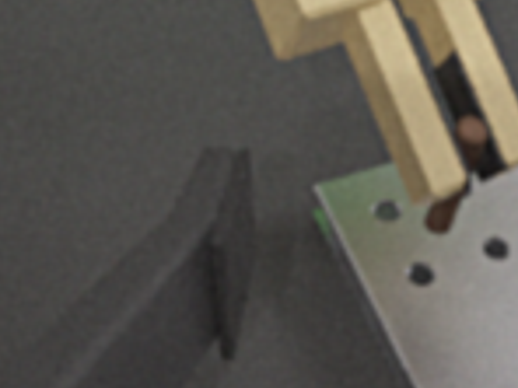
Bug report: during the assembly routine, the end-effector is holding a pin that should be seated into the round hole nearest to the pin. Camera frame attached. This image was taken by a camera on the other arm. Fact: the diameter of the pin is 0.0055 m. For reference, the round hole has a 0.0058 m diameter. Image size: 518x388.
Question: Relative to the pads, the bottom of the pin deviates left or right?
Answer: left
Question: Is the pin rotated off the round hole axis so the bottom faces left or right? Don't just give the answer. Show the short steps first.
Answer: Bottom at (437, 224)
20 mm back along its center line: (461, 160)
If it were straight, that would be at (450, 156)
The difference has a component of 10.9 px right
At about 5.76 px/mm, that's 10.9 / 5.76 = 1.9 mm
Its top leans asin(1.9 / 20) = 5° that way, so its bottom points left
=> left
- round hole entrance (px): (421, 273)
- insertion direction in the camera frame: [-0.04, 0.73, 0.68]
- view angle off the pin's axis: 36 deg
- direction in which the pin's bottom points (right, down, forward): [-0.13, 0.70, 0.70]
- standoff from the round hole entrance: 20.6 mm
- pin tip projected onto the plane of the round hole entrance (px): (426, 284)
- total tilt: 6 deg
